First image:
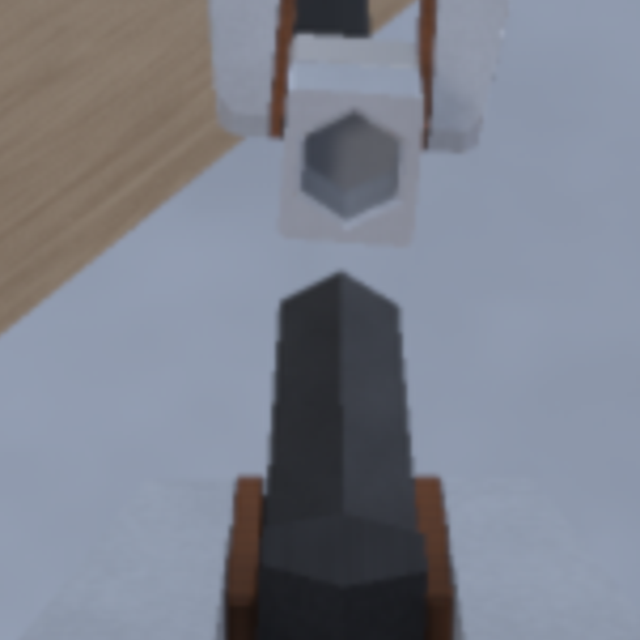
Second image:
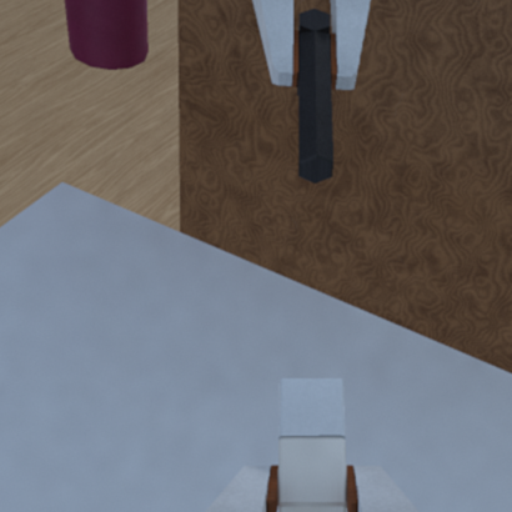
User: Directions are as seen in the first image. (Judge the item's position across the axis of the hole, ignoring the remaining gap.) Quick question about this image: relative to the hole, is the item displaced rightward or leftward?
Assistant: It's displaced leftward.
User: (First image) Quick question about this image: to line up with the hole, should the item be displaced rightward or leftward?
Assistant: It should be displaced rightward.
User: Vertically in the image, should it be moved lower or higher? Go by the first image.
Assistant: Lower
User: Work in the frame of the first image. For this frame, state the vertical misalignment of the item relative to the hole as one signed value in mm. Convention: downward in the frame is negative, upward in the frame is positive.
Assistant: +3 mm
